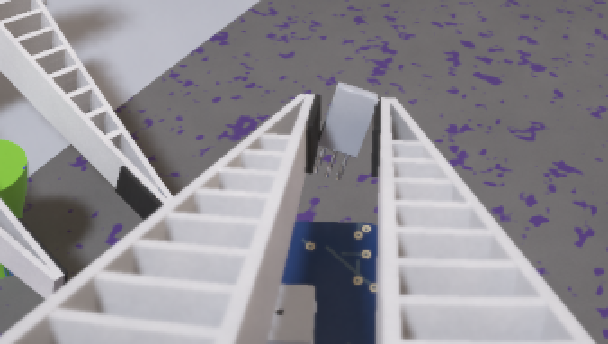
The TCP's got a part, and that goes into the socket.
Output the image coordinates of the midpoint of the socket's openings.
(266, 310)
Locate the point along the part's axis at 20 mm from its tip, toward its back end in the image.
(357, 92)
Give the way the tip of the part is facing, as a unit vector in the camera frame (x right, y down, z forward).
[-0.33, 0.92, 0.24]
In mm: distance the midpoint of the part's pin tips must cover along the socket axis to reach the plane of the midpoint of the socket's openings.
2.7 mm
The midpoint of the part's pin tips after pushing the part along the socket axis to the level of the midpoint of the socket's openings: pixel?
(326, 184)
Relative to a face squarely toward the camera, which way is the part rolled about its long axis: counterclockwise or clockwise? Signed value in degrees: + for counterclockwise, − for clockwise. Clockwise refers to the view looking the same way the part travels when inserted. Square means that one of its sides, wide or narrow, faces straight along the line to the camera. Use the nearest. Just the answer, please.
+8
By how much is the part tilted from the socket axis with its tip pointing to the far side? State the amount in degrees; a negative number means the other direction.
-23
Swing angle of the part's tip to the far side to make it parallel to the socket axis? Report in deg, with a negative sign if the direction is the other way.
+23
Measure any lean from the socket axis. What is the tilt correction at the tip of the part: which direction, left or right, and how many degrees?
Right, 20°
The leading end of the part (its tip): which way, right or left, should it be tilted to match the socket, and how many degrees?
Right, 20°
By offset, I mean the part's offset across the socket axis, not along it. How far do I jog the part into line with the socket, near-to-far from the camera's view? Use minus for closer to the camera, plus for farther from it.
-31.6 mm
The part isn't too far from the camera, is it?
Yes, it is.
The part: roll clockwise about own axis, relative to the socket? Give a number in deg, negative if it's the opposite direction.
+2
